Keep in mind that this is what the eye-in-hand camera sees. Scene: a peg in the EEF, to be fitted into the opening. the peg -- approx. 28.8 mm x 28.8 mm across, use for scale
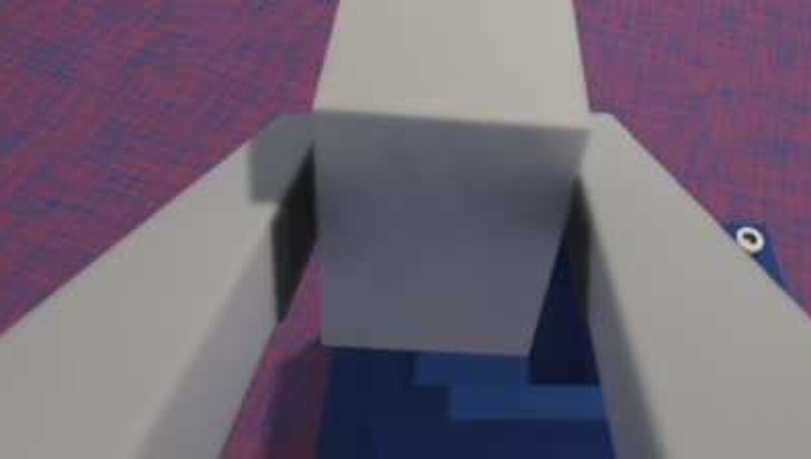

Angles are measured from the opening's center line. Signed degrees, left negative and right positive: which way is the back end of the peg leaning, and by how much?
+6°

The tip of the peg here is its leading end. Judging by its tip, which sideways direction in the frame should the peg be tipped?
Right

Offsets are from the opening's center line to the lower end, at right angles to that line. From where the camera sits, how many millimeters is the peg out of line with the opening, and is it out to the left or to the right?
11.4 mm, to the left

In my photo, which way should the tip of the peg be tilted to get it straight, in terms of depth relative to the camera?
Away from the camera

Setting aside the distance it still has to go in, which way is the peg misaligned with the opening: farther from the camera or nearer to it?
Nearer

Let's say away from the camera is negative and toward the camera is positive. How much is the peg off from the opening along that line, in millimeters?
+3.5 mm

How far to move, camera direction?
3.5 mm away from the camera.
